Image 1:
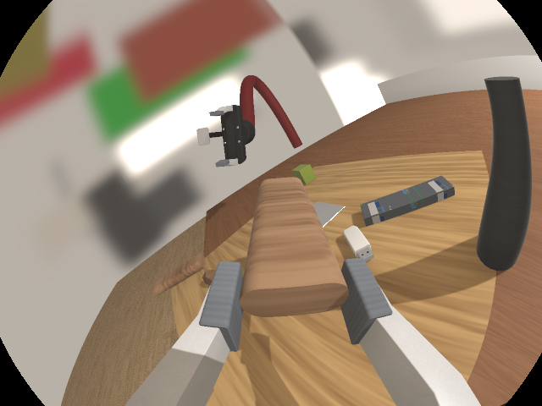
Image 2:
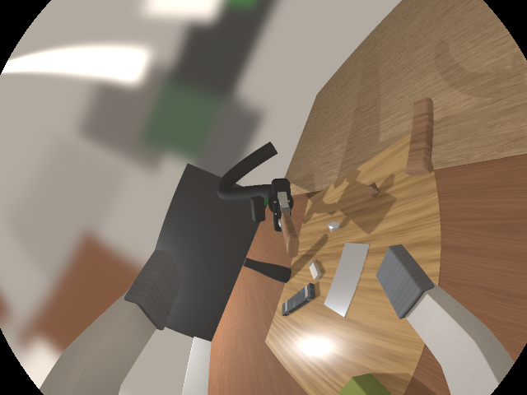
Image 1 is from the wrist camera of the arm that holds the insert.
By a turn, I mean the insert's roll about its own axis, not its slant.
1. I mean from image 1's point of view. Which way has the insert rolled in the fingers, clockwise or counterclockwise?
Counterclockwise

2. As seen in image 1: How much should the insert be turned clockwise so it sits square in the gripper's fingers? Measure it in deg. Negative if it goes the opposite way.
5
